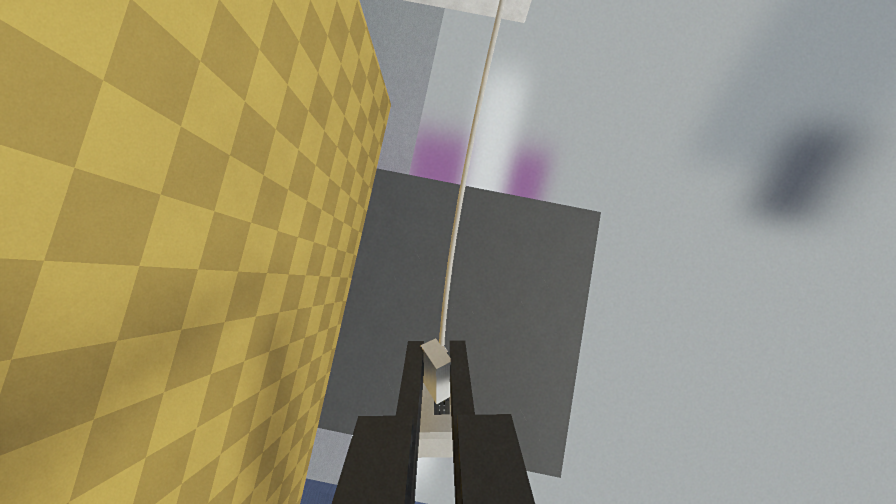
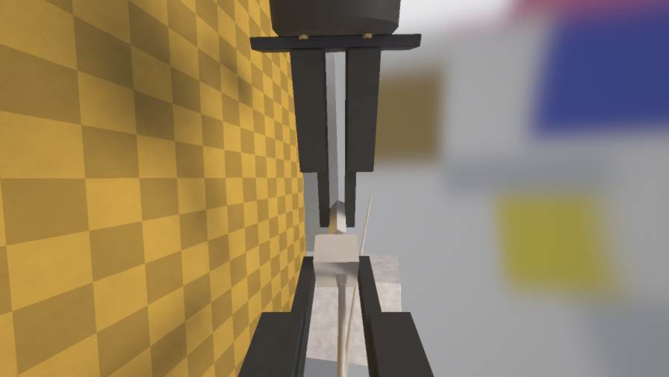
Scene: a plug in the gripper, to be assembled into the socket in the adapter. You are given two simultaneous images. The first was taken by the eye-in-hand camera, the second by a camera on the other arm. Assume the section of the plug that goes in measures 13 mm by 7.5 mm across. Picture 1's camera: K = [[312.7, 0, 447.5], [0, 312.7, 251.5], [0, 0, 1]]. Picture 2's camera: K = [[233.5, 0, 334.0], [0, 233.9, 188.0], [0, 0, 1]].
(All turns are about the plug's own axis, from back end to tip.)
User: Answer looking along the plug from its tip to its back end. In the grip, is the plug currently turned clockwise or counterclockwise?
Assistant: Clockwise
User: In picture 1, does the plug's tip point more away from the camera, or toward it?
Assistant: Away
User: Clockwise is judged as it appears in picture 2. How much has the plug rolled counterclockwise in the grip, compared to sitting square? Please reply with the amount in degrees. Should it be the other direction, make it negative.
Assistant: -30
